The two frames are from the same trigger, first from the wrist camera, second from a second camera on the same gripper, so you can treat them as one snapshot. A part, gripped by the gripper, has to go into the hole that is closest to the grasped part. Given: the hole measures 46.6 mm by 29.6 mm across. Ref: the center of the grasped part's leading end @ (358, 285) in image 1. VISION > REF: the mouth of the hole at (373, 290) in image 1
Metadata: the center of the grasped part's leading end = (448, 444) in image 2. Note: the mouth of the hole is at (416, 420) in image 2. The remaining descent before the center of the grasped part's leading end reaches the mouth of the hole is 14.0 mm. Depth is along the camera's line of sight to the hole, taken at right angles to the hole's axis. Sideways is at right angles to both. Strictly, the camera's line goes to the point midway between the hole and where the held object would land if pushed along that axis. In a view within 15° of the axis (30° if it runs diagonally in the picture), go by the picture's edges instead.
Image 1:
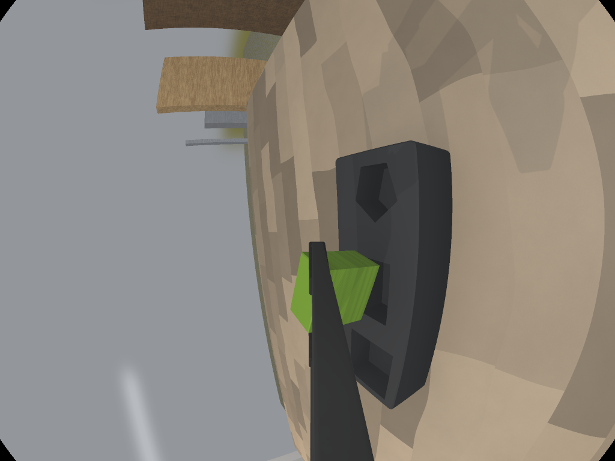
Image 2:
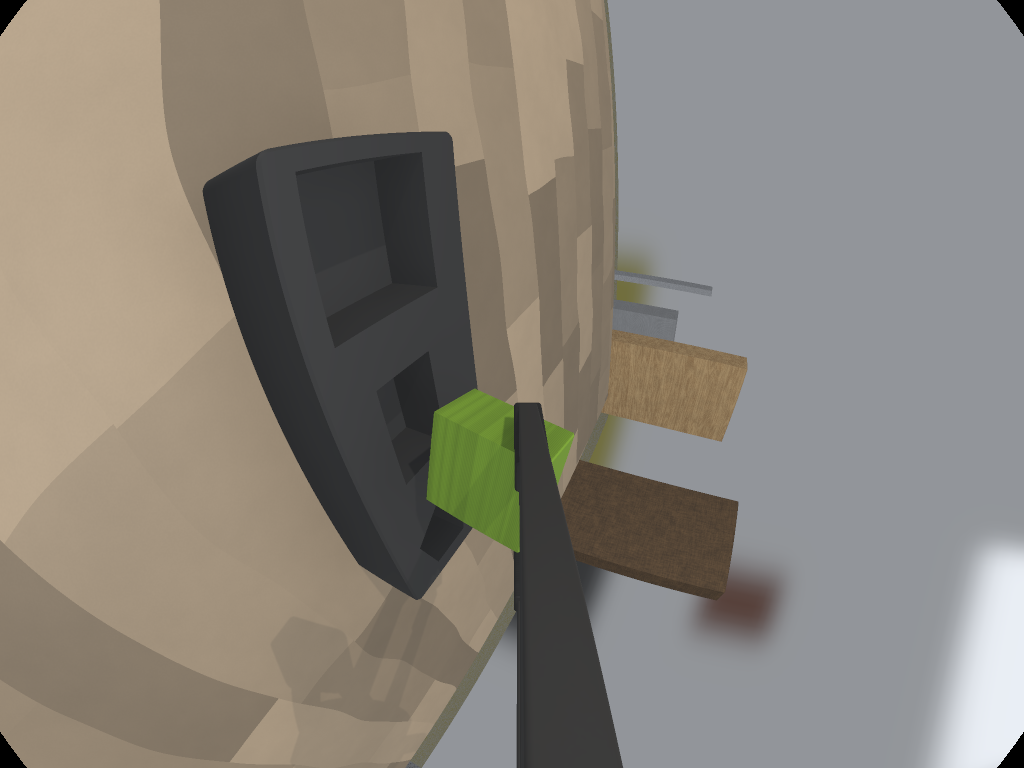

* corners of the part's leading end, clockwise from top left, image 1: (355, 251), (379, 265), (361, 318), (341, 300)
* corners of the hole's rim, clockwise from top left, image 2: (376, 391), (428, 350), (446, 441), (406, 484)
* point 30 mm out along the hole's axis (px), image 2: (481, 442)
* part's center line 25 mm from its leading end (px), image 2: (503, 473)
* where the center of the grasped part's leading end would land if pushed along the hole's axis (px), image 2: (420, 434)
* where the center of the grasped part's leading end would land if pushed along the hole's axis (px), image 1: (373, 280)
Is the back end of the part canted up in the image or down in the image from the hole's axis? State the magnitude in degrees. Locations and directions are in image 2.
down, 8°
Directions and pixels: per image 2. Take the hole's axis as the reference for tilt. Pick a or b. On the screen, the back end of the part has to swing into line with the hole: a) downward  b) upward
b
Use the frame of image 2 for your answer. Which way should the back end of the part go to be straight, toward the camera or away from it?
Toward the camera, by 4°.
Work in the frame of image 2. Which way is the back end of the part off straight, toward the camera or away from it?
Away from the camera, by 4°.
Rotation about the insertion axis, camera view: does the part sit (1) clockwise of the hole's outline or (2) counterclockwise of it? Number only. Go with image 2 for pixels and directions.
1
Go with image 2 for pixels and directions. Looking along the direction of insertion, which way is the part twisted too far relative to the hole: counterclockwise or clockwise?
clockwise
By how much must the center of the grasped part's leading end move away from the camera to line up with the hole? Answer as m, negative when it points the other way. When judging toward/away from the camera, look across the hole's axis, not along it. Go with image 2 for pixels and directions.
-0.006
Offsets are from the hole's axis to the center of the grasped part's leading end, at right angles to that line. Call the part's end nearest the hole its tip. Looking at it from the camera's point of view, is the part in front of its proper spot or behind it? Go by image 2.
behind
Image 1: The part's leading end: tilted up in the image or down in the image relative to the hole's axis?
down
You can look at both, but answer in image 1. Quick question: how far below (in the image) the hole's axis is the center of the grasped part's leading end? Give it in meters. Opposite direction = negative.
-0.007
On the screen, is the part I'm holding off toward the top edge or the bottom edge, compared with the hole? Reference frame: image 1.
top
